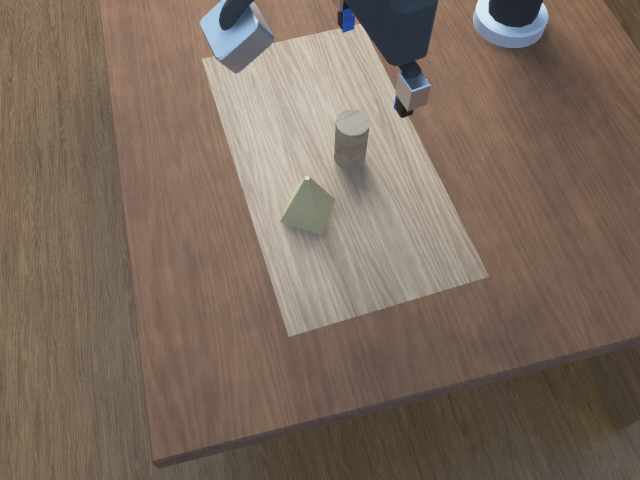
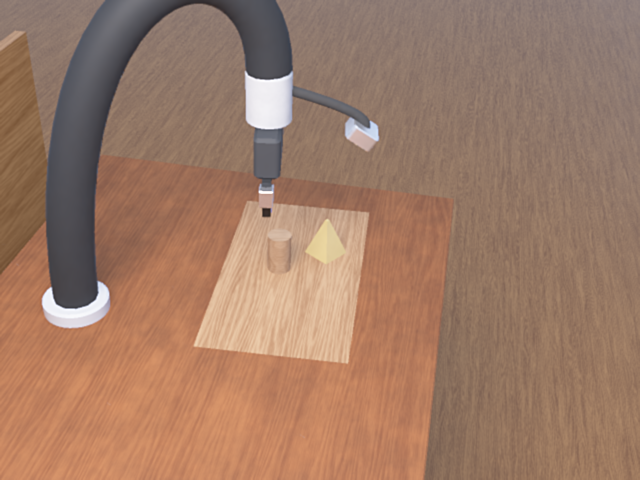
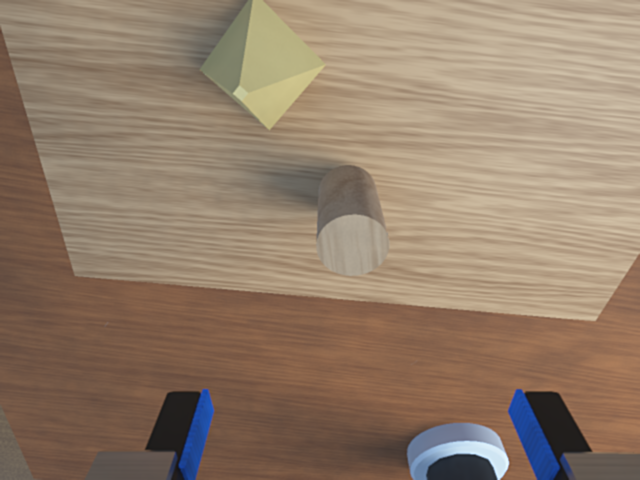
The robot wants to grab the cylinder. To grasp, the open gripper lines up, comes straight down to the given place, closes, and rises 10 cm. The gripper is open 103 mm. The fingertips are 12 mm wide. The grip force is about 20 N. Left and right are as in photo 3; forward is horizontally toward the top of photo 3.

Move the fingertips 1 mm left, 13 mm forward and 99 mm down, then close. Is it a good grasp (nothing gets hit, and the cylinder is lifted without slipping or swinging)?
Yes
